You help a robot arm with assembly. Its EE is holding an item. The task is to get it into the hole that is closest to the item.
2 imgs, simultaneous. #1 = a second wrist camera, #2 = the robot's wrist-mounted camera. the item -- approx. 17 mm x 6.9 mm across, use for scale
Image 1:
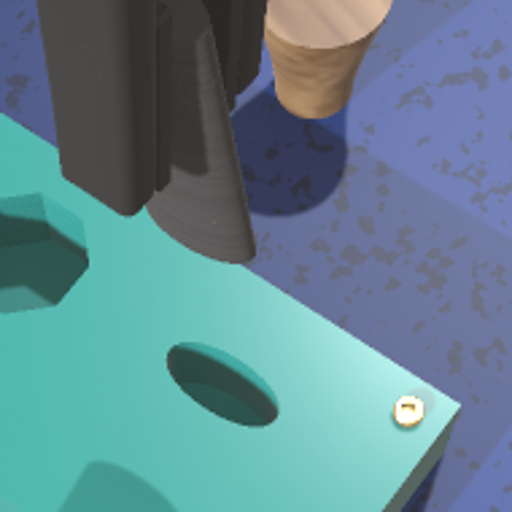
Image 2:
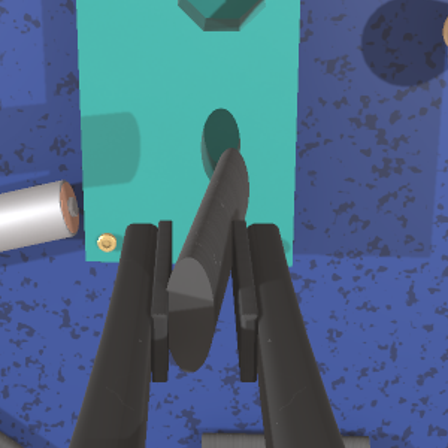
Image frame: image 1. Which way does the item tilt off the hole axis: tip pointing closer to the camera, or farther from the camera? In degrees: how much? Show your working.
Tip at (199, 224)
20 mm back along its center line: (175, 138)
If it were straight, that would be at (195, 127)
The difference has a component of 9.6 px closer to the camera
At about 7.76 px/mm, that's 9.6 / 7.76 = 1.2 mm
Its rear end leans asin(1.2 / 20) = 3° that way, so its tip points farther from the camera
So: farther, 3 deg

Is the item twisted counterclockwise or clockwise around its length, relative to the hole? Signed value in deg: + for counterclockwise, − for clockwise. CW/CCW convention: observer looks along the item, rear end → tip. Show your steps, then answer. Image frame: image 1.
Across its tip, its midline runs from (183, 245) to (215, 203)
Matched to the hole, that would run from (183, 245) to (215, 203)
So it's rolled about 0°
So: 0

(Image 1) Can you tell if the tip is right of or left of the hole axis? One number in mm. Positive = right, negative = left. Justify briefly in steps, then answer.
Tip at (199, 224), hole at (222, 384)
Gap along the axis ≈ 35.0 mm
Pushed straight in, it lands at (205, 352)
Its miss has a component of 16.2 px left
Scale that way ≈ 6.77 px/mm
Offset = 16.2 / 6.77 = 2.4 mm
So: -2.4

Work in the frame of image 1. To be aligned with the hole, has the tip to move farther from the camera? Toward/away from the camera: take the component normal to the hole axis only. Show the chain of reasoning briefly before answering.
Image 1: tip at (199, 224), hole at (222, 384)
Image 2: tip at (231, 190), hole at (220, 147)
Let g be the gap along the axis, d the offset away from image 1's camera, and s the offset to the right in image 1
s ≈ -2.4 mm
In image 1 it looks 19.8 mm out along the axis: 0.43 g + 0.9 d + 0.01 s = 19.8
In image 2 it looks 7.9 mm out along the axis: 0.37 g - 0.61 d + 0.71 s = 7.9
Solving: g = 34.8 mm, d = 5.4 mm
So: no

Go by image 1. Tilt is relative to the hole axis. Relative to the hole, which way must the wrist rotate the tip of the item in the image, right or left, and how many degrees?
Left, 6 degrees

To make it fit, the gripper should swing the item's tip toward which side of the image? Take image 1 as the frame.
Left
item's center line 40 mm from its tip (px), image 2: (196, 294)
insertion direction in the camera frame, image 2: [0.05, -0.24, 0.97]
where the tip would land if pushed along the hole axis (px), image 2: (232, 127)

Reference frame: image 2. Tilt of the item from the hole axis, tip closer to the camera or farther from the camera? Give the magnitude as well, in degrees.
farther, 3 deg

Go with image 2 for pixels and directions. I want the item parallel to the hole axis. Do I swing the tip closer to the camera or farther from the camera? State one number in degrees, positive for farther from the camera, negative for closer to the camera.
-3

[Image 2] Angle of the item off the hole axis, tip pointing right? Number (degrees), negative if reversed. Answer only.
7

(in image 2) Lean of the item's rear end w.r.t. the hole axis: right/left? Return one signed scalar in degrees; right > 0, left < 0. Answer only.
-7
